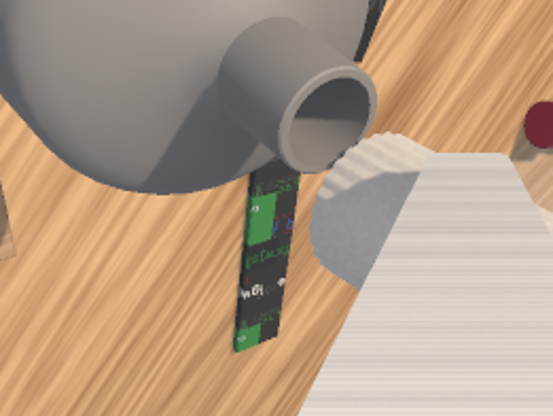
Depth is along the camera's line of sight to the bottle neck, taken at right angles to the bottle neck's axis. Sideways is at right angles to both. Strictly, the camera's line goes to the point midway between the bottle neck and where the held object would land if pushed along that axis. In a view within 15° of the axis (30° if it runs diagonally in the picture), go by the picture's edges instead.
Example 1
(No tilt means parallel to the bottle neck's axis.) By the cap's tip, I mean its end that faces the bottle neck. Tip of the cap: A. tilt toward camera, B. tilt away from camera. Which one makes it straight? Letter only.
A
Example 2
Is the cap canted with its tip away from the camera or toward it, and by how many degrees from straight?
Tip away from the camera, 4°
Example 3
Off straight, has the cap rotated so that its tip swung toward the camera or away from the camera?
Away from the camera
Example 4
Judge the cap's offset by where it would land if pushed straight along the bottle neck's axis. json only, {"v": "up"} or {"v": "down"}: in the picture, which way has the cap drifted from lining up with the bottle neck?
{"v": "down"}
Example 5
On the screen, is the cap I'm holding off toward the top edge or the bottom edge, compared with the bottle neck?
bottom
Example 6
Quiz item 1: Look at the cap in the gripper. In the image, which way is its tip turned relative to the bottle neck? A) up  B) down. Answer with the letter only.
B
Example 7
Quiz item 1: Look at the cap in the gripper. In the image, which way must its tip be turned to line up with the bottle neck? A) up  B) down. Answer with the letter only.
A
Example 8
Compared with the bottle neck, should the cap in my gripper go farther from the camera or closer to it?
It should go closer to the camera.
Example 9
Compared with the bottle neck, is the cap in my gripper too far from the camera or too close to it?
It's too far from the camera.
